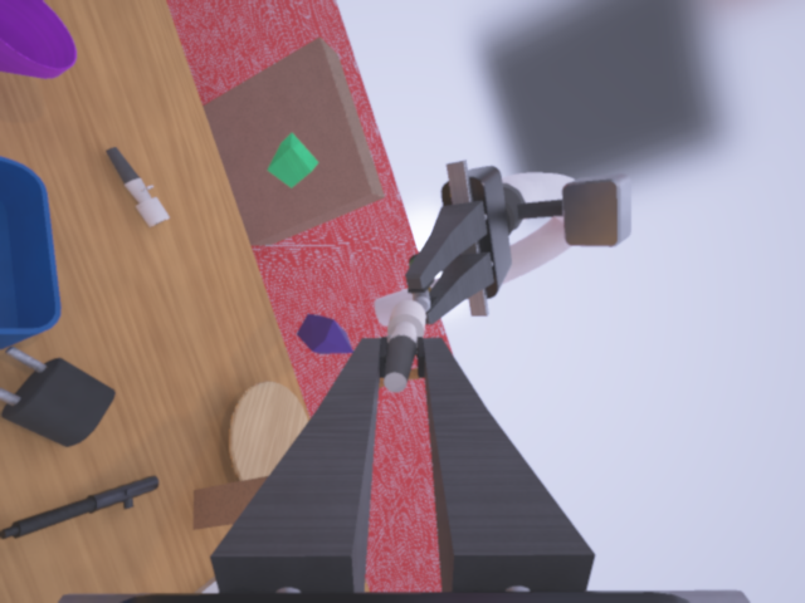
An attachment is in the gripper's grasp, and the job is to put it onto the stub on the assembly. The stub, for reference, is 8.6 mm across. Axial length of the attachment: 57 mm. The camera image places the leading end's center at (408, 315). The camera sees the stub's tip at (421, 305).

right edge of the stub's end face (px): (428, 305)
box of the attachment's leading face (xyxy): [391, 299, 425, 330]
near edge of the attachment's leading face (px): (407, 299)
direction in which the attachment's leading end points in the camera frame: [0.09, -0.36, 0.93]
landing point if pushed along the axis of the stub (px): (408, 306)
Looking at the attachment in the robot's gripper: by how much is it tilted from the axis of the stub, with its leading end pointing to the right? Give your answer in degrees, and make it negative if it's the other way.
5
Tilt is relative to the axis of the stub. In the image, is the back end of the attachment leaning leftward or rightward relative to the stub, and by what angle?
Leftward, 5°
